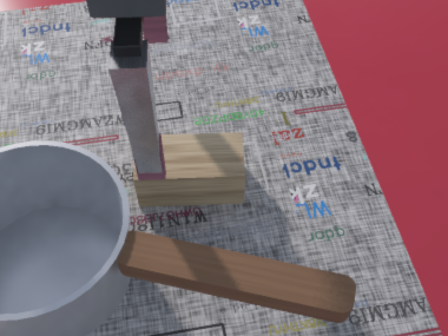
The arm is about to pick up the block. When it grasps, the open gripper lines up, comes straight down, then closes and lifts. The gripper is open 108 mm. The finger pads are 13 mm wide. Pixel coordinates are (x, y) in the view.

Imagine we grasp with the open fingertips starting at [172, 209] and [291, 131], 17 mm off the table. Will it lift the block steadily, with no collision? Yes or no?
No
